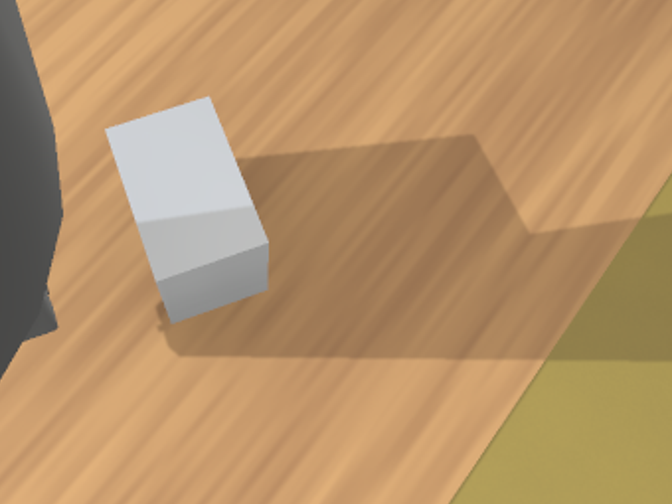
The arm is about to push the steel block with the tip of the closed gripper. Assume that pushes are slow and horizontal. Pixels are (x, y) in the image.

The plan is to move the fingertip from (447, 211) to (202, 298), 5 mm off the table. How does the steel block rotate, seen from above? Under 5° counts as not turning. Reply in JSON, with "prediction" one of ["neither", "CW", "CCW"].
{"prediction": "CW"}
